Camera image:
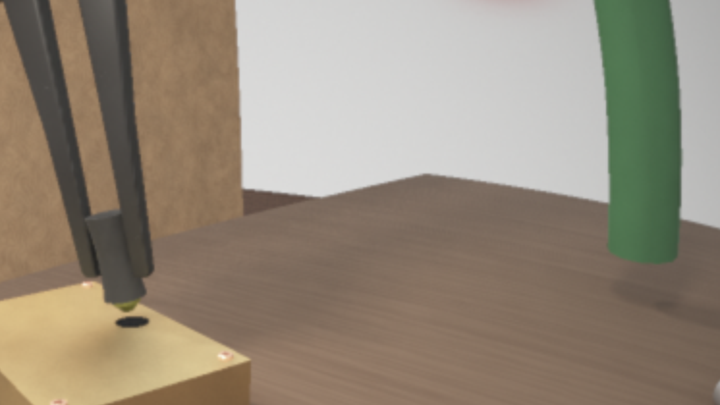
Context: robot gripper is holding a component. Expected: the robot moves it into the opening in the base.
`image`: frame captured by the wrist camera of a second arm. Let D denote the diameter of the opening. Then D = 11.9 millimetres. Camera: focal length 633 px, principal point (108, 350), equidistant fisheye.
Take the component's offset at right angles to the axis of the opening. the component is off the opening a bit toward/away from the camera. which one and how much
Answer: away, 5.8 mm

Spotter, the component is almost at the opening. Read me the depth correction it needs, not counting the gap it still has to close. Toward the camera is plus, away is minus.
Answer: +5.8 mm

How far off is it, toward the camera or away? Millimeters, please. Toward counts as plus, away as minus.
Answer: -5.8 mm

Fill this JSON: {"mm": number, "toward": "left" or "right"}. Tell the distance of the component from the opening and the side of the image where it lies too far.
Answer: {"mm": 1.2, "toward": "left"}

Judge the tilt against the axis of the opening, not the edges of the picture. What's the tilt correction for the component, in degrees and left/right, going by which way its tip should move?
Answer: 9° left

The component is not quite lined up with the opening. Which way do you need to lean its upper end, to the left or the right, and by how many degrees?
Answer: To the right, 9°
